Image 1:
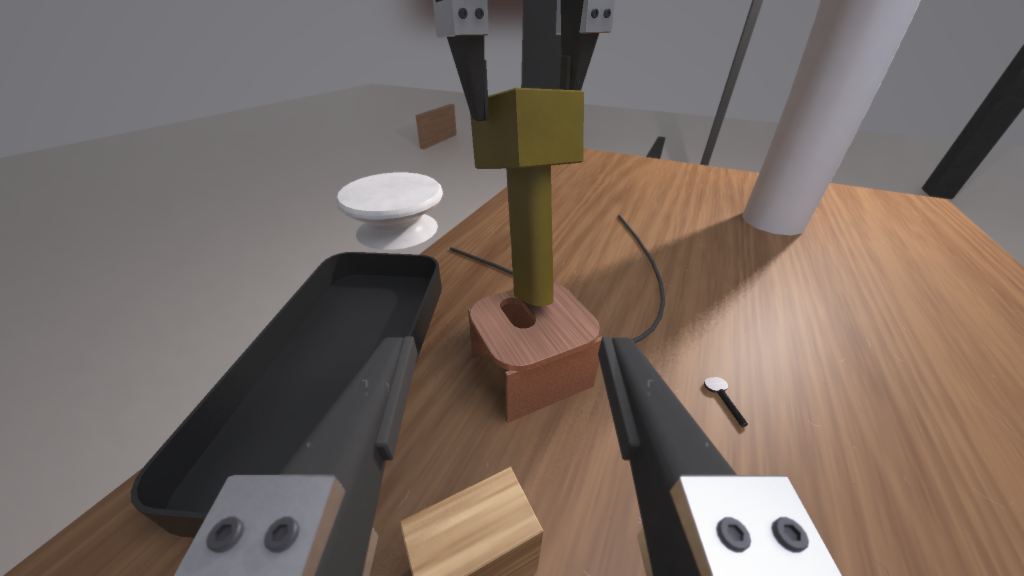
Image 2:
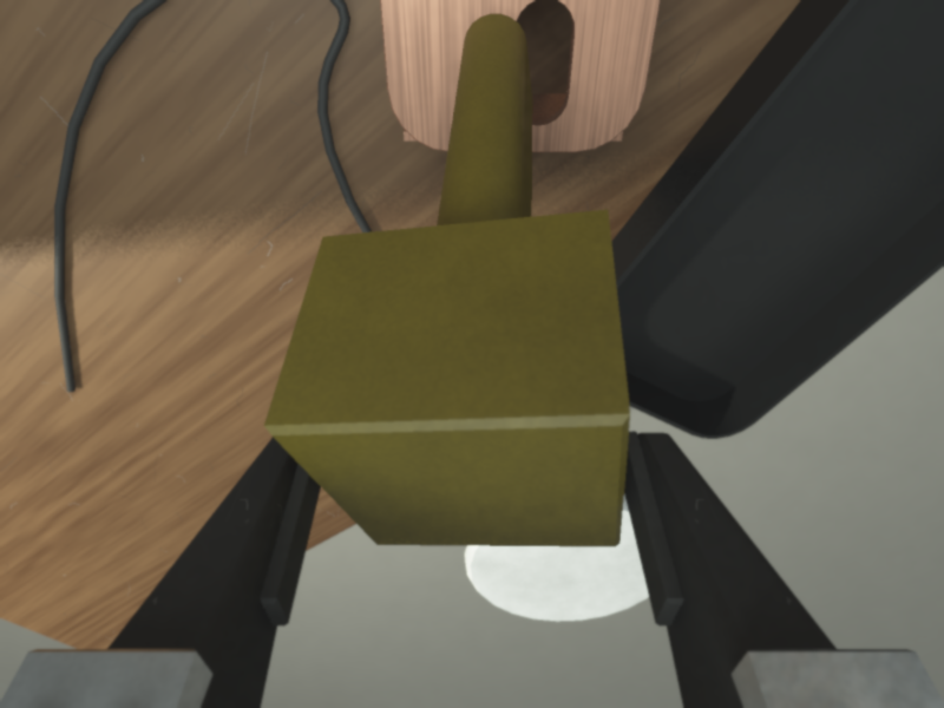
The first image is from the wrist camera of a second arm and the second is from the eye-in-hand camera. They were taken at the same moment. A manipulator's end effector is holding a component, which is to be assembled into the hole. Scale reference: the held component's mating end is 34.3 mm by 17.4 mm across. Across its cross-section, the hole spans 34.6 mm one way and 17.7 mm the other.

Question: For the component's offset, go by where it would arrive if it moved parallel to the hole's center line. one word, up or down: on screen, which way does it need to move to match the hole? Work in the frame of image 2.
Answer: up
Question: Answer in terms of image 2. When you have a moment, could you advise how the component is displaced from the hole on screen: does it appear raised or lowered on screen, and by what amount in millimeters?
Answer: Lowered, 1.3 mm
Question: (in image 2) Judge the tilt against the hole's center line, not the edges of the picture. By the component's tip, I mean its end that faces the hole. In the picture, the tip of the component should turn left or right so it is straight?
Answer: left
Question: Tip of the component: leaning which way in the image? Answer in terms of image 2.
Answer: Right
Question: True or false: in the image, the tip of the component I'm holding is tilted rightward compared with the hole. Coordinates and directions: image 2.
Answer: True
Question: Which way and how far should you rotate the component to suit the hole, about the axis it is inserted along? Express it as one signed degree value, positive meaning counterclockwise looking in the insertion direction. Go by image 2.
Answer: -10°
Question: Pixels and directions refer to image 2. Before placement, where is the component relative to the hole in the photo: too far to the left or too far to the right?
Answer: It's too far to the left.
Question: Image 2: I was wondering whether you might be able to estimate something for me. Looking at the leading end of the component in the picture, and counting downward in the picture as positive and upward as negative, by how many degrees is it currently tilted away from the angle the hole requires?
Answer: -17°
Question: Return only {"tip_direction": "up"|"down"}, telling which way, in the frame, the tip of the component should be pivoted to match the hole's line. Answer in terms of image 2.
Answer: {"tip_direction": "down"}
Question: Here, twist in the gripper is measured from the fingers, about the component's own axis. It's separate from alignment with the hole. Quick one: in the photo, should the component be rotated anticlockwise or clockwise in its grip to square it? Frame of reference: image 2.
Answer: It should be rotated clockwise in its grip.
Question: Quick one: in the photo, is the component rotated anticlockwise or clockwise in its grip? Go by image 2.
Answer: It's rotated anticlockwise in its grip.
